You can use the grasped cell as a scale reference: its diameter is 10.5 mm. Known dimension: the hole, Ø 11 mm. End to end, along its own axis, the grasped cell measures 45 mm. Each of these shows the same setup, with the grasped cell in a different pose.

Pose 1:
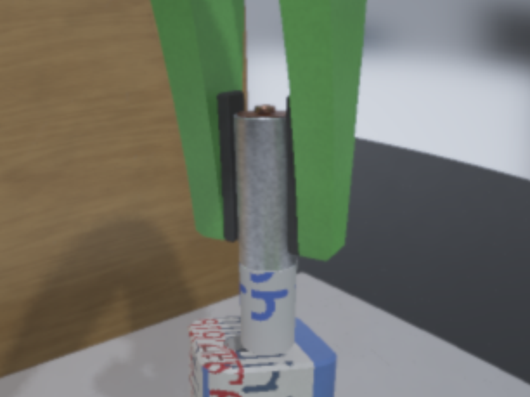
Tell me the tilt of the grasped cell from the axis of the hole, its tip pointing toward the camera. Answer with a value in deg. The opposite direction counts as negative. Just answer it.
-13

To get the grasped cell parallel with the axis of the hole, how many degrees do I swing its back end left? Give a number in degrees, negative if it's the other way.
-1

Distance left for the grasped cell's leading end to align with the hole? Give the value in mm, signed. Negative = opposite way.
3.4

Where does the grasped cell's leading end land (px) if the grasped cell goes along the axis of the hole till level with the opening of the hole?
(267, 348)

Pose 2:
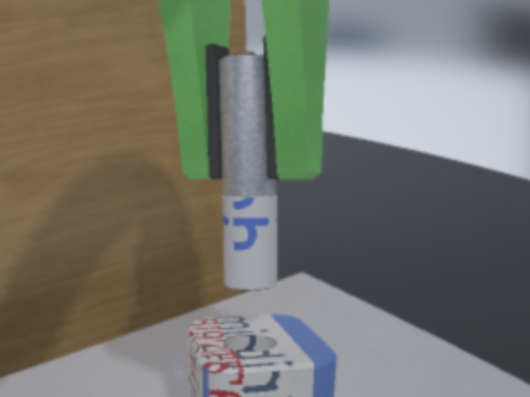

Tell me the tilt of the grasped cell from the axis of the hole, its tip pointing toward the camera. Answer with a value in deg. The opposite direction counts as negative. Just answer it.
0

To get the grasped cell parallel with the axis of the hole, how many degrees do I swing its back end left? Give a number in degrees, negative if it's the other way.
0

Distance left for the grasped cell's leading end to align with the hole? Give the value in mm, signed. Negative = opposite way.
0.0

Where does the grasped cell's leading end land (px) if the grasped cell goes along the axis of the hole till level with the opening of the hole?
(250, 342)

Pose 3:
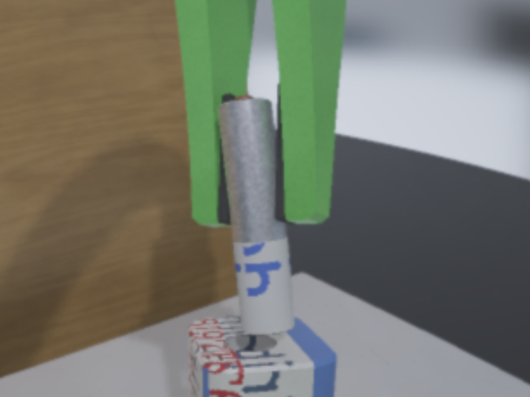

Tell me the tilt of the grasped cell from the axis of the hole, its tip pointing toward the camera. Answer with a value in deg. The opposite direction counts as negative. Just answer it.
3

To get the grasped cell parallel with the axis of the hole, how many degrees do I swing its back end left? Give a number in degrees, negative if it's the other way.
-5

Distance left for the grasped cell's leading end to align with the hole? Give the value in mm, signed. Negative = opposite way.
3.5

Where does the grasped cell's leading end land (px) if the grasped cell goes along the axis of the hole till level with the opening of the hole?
(267, 346)

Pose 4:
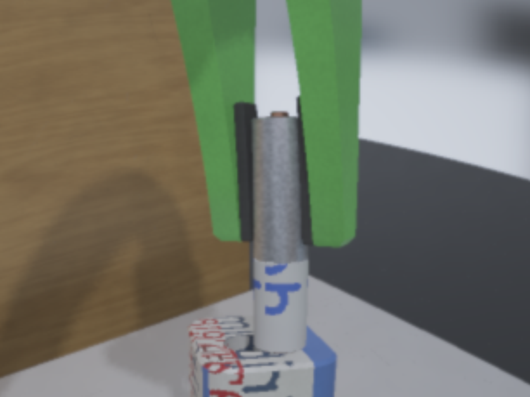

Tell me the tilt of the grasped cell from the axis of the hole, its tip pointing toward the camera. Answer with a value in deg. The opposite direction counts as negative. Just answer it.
0

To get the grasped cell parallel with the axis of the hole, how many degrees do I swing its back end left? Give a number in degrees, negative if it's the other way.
0

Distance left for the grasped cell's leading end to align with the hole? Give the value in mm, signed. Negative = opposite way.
5.9

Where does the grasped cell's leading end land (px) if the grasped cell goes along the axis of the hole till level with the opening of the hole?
(279, 346)

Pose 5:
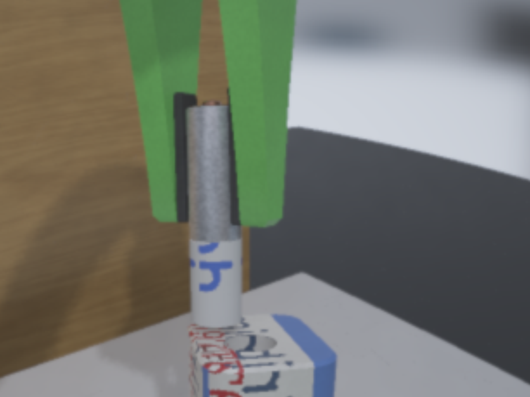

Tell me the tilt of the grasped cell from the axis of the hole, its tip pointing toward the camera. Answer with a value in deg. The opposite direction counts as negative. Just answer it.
0

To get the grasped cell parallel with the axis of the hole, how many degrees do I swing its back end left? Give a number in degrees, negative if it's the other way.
0

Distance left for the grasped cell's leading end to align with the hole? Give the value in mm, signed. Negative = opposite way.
-7.0

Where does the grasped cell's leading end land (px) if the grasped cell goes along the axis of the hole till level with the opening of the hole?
(216, 335)

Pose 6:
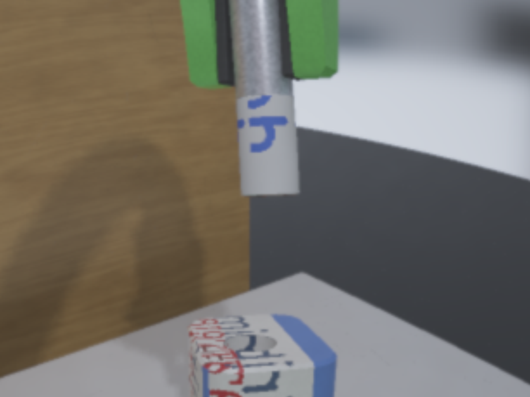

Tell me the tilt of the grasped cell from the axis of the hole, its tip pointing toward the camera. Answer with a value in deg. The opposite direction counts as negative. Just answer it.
1

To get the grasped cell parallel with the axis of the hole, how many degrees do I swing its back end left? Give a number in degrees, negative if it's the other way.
-2

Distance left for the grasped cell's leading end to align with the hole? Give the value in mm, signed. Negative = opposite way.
3.8

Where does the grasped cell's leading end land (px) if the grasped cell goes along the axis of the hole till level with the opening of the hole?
(269, 352)

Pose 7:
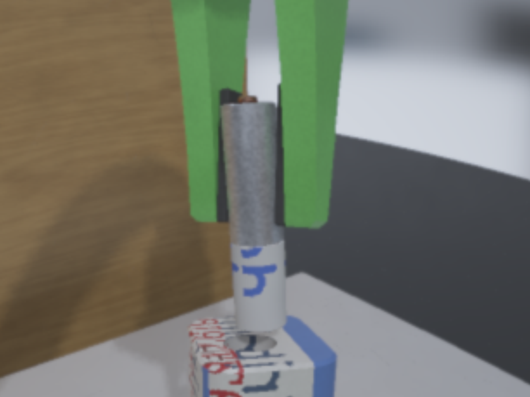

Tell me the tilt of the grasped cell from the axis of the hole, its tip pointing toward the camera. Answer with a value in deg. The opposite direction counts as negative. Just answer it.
-5

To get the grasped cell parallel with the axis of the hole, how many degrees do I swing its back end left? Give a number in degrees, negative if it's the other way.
-3

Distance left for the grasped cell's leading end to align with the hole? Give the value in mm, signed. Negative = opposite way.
2.1

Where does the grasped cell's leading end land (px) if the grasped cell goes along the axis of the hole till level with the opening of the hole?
(260, 339)

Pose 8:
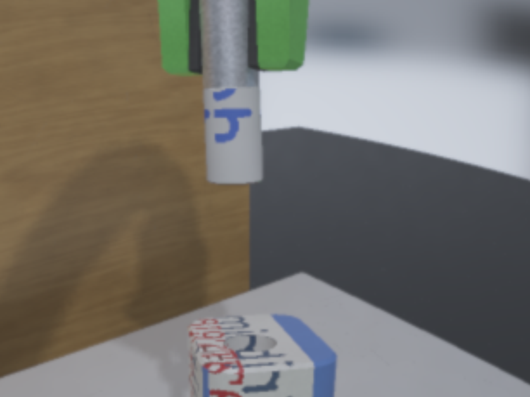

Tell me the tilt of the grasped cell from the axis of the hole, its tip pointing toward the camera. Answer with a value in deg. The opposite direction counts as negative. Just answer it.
-6

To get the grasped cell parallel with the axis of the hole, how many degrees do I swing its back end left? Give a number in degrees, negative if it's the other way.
0

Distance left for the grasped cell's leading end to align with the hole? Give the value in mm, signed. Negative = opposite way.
-2.8

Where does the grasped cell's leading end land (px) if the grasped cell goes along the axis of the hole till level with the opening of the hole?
(236, 344)
